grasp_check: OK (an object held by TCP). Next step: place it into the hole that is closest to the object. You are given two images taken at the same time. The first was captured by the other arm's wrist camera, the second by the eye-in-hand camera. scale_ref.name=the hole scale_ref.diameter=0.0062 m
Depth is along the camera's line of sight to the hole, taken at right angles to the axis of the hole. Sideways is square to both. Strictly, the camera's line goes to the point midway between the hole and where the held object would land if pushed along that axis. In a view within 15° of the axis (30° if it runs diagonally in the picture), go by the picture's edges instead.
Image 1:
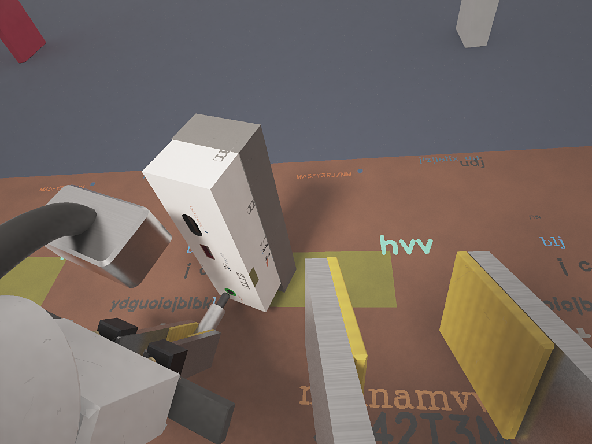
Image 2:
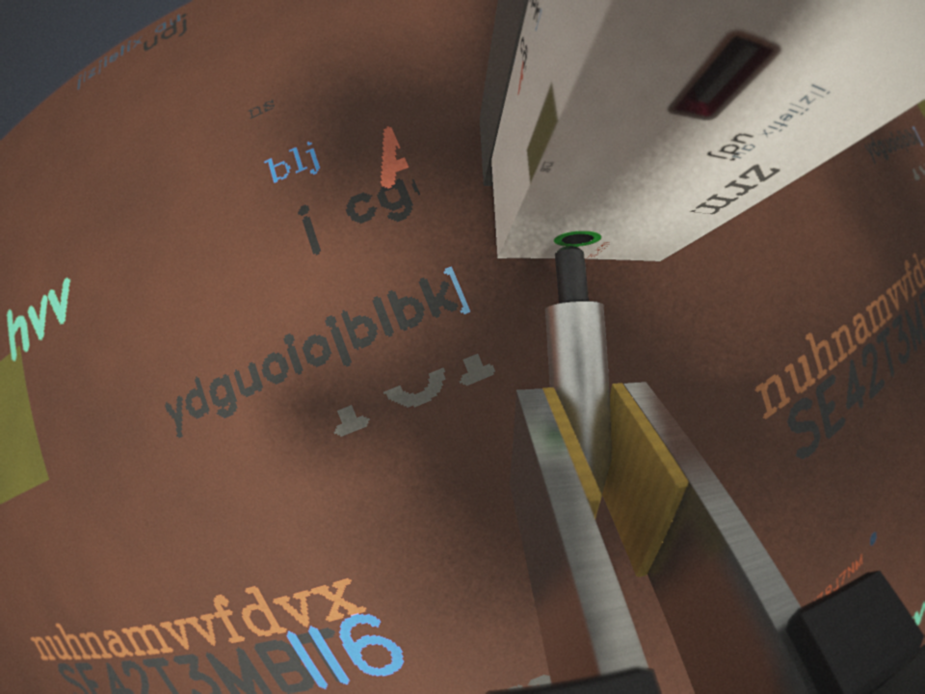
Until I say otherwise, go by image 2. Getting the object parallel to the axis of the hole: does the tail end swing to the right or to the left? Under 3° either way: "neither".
neither

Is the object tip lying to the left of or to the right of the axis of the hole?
Left

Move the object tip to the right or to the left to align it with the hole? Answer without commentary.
Right
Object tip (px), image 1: (226, 293)
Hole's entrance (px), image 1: (230, 292)
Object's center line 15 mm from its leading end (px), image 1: (215, 313)
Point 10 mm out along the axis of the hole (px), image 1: (222, 304)
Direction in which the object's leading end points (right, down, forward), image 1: [0.40, -0.74, 0.54]
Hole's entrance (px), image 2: (577, 239)
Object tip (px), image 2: (568, 249)
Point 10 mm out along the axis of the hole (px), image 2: (582, 291)
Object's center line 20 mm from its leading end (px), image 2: (577, 357)
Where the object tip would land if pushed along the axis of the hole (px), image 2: (567, 239)
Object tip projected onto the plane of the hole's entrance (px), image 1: (228, 291)
